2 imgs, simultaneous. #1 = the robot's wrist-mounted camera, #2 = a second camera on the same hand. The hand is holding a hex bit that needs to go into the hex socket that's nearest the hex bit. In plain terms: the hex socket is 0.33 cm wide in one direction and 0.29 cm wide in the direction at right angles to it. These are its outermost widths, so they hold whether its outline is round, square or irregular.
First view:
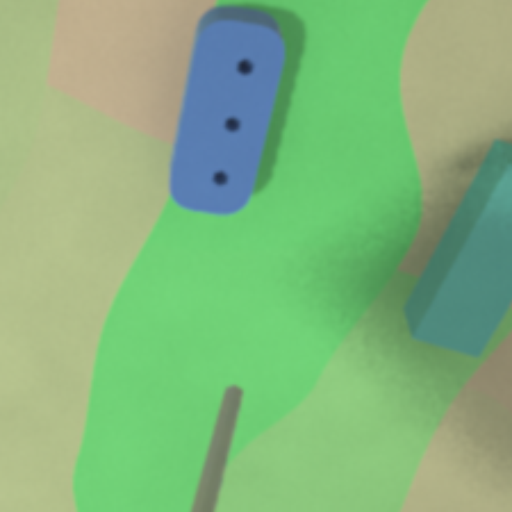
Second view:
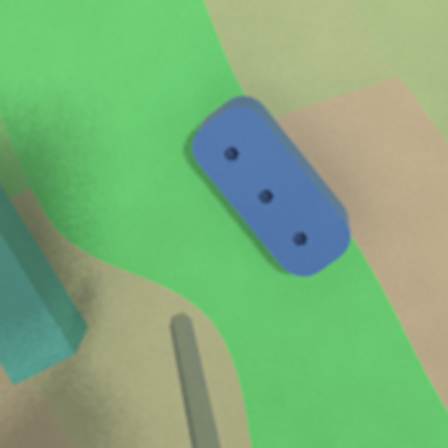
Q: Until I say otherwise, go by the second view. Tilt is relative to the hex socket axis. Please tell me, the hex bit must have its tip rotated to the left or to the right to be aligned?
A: To the right.
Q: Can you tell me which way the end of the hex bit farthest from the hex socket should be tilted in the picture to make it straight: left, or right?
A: Left
